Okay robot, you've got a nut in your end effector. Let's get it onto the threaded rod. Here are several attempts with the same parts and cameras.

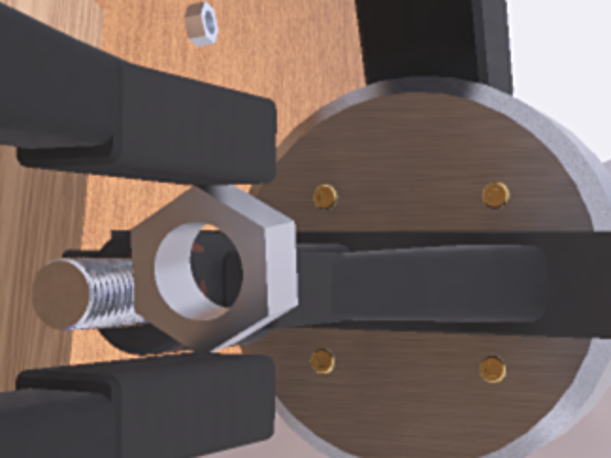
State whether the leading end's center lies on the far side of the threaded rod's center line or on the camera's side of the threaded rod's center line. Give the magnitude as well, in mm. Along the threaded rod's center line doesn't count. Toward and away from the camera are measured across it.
Camera's side, 25.1 mm
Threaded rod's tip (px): [60, 294]
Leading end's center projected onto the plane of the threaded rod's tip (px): [277, 263]

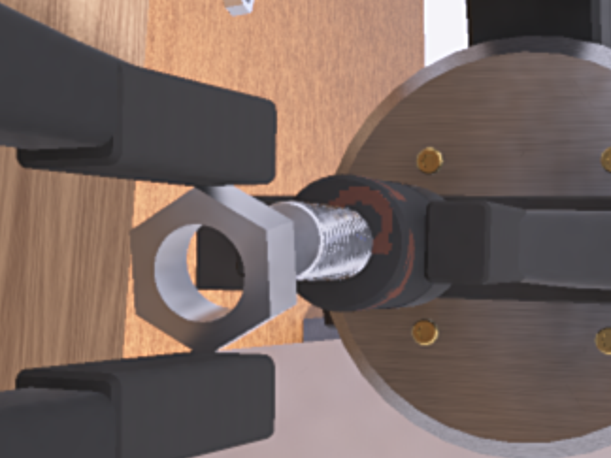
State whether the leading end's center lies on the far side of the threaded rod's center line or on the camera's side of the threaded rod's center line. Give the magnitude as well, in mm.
Far side, 1.4 mm
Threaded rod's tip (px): [285, 240]
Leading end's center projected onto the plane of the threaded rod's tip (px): [271, 261]

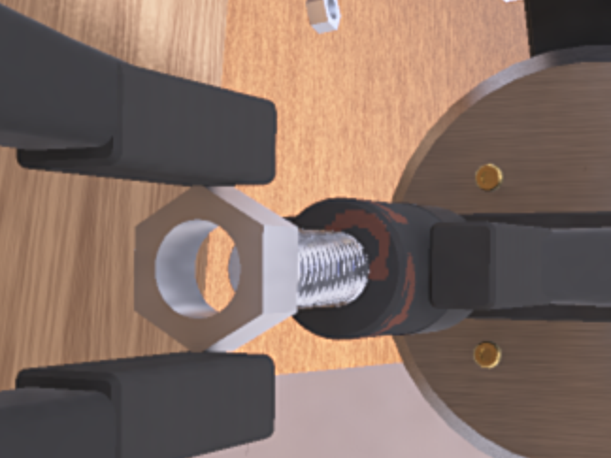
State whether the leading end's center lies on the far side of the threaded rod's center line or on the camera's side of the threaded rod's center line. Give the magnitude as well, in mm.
0.0 mm
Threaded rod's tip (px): [262, 268]
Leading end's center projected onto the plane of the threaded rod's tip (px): [262, 269]

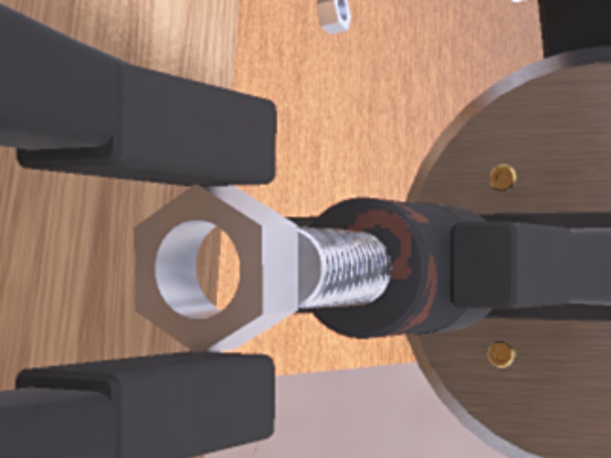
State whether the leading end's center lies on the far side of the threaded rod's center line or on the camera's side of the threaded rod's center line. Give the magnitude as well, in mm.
Far side, 1.3 mm
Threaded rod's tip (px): [287, 267]
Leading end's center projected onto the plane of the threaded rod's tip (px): [274, 267]

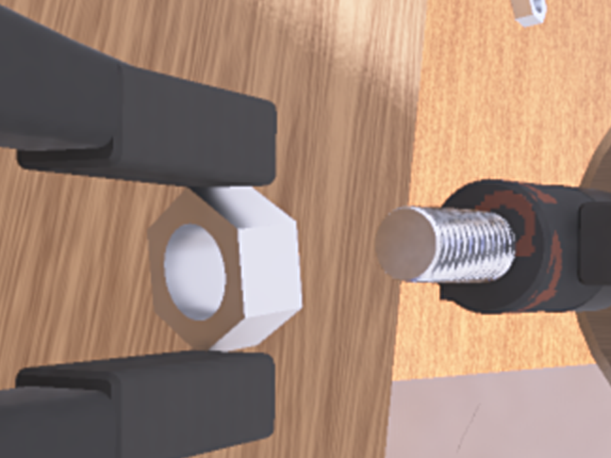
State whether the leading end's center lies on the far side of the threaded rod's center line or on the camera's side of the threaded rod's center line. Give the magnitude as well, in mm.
Far side, 3.2 mm
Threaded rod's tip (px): [405, 244]
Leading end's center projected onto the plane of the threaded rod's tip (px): [378, 264]
